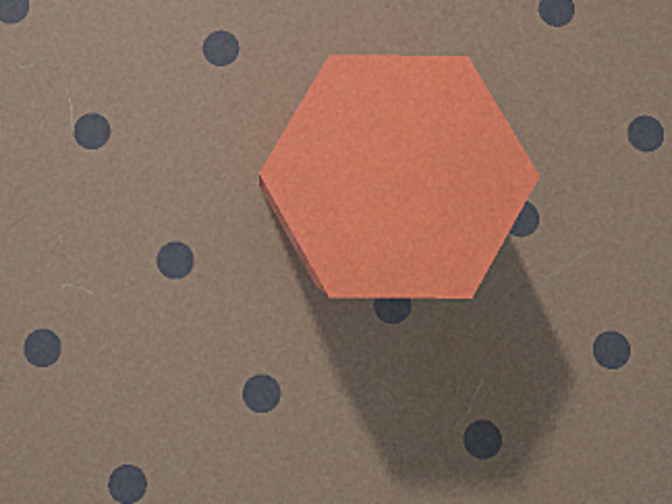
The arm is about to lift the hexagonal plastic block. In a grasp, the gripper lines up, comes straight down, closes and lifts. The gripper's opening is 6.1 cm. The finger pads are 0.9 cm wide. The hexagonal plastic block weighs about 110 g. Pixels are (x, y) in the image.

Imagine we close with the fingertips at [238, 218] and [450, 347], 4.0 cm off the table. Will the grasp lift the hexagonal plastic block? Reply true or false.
false
